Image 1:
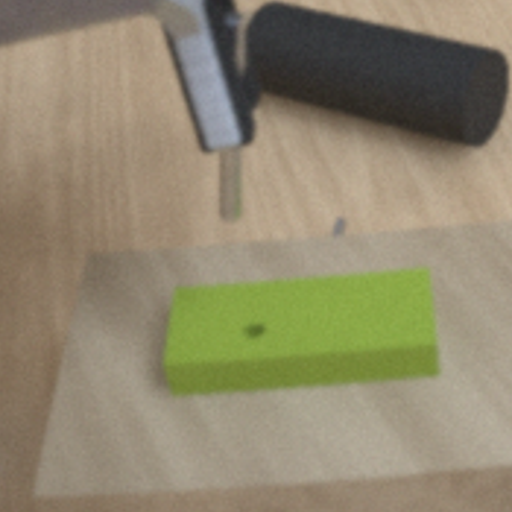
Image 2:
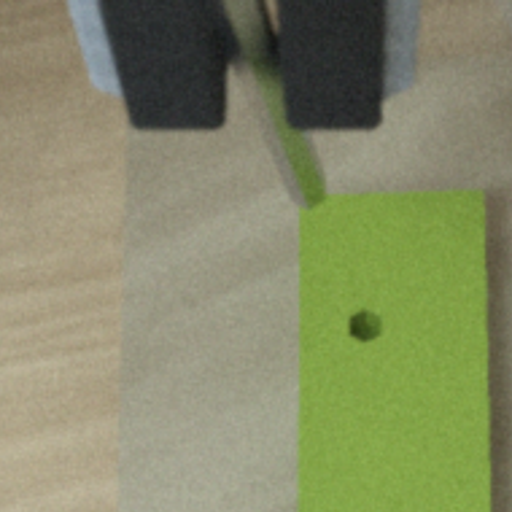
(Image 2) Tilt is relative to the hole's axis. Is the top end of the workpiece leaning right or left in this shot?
Left.
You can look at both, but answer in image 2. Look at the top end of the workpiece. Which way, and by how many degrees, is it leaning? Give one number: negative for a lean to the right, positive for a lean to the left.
+5°
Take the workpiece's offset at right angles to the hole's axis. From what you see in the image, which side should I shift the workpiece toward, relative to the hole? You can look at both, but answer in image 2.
The right
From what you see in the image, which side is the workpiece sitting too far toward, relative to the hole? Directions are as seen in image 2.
The left
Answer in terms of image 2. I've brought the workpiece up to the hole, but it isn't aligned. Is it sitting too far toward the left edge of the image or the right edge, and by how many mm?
The left edge, 3.4 mm
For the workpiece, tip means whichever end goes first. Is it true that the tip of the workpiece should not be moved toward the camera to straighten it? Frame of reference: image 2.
No
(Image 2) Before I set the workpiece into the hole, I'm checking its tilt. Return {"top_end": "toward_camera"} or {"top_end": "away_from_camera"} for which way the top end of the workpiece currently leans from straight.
{"top_end": "toward_camera"}
